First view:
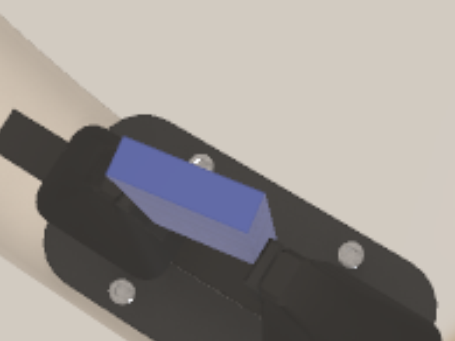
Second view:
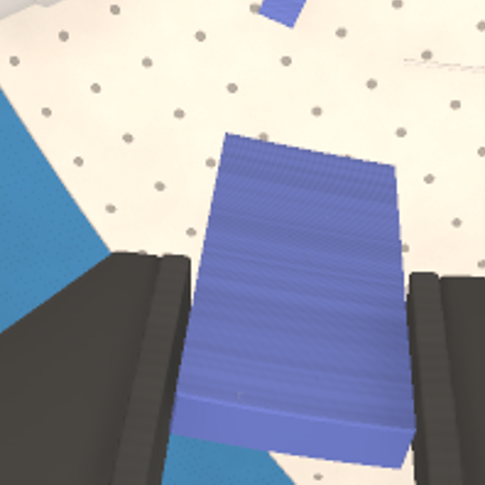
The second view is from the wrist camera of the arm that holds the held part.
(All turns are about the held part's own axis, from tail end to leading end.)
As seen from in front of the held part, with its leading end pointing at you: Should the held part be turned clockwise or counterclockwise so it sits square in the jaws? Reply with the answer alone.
clockwise

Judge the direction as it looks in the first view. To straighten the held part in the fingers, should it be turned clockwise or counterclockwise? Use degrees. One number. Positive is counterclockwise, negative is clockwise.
-8

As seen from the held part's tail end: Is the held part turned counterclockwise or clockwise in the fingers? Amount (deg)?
clockwise, 8°

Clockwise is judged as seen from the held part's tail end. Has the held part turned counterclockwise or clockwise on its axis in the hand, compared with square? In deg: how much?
clockwise, 8°
